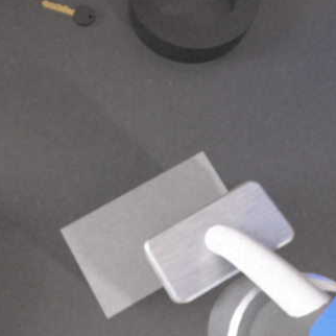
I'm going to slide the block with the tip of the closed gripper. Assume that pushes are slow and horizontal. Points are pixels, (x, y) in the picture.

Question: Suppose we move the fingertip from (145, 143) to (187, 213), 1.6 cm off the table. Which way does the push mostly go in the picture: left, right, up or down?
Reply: down

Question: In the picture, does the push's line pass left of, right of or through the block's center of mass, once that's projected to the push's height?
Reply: Right of it

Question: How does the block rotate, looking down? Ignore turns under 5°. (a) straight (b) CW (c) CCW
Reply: b
